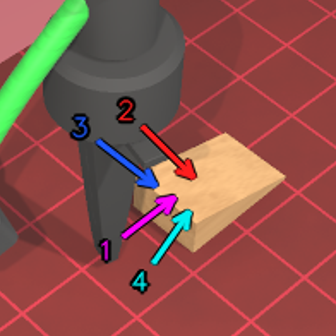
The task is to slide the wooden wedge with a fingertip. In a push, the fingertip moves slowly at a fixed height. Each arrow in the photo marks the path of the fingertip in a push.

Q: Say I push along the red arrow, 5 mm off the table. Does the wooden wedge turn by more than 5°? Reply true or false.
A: true
